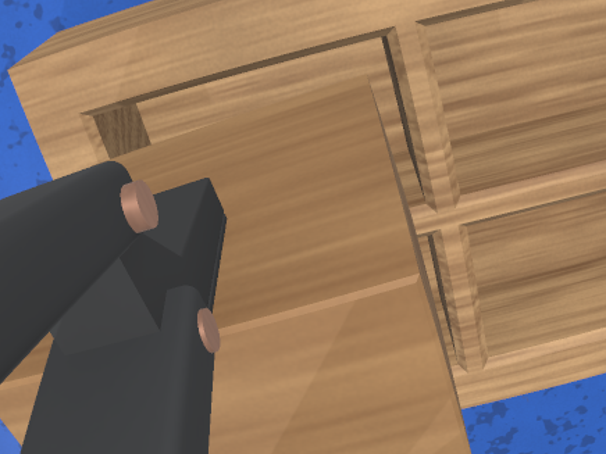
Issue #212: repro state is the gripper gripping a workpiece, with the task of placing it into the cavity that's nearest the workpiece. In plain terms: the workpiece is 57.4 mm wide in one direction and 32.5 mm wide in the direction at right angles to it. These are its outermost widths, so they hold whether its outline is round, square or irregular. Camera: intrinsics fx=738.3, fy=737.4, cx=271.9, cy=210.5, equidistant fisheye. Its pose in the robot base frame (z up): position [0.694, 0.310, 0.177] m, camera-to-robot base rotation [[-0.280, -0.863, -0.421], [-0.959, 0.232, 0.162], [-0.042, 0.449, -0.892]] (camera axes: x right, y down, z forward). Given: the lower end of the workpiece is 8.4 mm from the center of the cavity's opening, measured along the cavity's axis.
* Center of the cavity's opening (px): [260, 163]
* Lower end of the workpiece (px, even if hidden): [252, 189]
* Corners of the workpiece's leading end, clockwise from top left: [95, 166], [364, 76], [407, 213], [158, 286]
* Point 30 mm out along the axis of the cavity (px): [251, 231]
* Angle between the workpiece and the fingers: 0°
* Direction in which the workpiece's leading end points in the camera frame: [0.03, -0.49, 0.87]
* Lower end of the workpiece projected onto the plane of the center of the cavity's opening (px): [255, 173]

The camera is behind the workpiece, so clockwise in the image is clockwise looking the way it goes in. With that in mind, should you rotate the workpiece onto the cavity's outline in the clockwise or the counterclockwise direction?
Rotate it in the clockwise direction.

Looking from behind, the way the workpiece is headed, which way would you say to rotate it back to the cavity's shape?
Clockwise.

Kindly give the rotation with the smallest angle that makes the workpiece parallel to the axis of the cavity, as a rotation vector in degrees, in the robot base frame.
[0, 3, 0]

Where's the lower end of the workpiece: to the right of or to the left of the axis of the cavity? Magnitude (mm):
Left, 1 mm

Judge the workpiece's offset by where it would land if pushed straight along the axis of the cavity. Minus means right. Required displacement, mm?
-1 mm

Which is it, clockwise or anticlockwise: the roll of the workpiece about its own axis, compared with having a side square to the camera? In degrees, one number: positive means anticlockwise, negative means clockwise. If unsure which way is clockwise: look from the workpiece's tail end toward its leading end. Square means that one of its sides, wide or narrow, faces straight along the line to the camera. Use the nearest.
26

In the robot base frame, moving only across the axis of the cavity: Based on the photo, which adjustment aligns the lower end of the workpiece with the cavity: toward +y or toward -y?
-y

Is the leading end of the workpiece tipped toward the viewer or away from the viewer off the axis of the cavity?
Toward

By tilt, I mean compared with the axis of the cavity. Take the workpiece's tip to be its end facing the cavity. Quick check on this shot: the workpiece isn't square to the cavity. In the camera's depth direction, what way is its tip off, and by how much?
Toward the camera, 3°

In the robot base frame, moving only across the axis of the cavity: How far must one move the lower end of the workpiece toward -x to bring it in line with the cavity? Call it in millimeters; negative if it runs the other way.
-2

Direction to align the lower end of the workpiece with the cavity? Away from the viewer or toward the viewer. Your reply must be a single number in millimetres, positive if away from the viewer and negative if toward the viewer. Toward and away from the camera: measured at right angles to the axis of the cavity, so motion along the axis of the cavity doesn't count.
-2
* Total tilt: 3°
